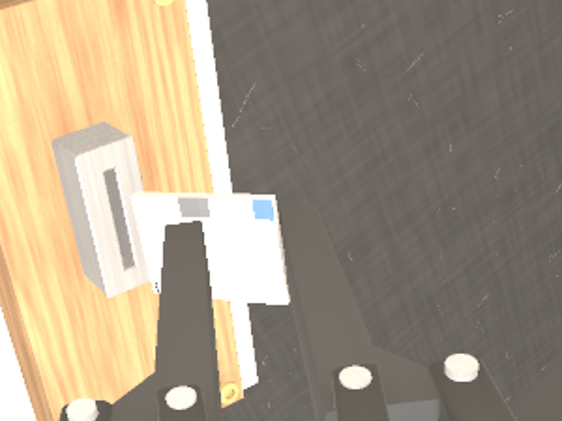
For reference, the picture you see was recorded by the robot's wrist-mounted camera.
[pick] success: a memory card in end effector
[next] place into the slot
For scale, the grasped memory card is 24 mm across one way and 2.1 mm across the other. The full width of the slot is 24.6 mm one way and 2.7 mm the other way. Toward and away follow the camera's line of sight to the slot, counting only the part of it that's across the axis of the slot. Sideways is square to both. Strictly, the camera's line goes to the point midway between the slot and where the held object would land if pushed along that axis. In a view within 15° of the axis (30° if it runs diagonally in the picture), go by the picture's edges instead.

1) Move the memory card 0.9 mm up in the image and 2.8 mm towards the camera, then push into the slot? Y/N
No. Swing the memory card's tail end 29 degrees down in the image and 19 degrees towards the camera, pivoting on its leading end. Then make that move, and slide it straight in.
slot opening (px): (120, 220)
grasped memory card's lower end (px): (144, 244)
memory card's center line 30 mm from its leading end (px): (272, 251)
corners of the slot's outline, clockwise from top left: (104, 172), (115, 168), (136, 265), (125, 270)
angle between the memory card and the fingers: 63 degrees
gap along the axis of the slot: 8.7 mm
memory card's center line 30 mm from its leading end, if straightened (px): (216, 299)
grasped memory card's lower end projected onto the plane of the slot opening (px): (126, 230)
